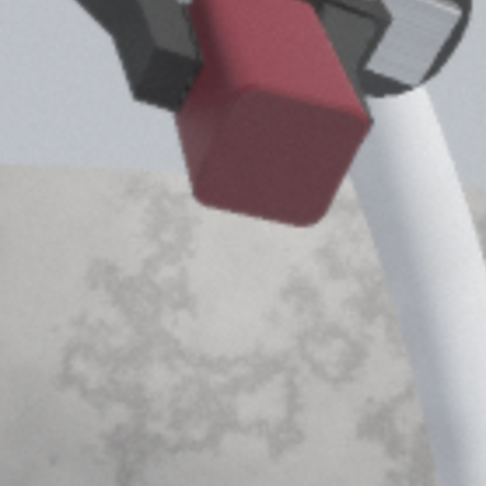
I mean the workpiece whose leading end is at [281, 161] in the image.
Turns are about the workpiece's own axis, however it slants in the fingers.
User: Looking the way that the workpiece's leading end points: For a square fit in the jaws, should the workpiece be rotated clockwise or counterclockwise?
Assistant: Counterclockwise
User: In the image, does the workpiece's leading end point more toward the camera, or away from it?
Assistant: Toward
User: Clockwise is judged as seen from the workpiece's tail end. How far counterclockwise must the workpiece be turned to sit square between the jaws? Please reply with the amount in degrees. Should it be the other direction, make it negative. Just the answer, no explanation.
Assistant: 4
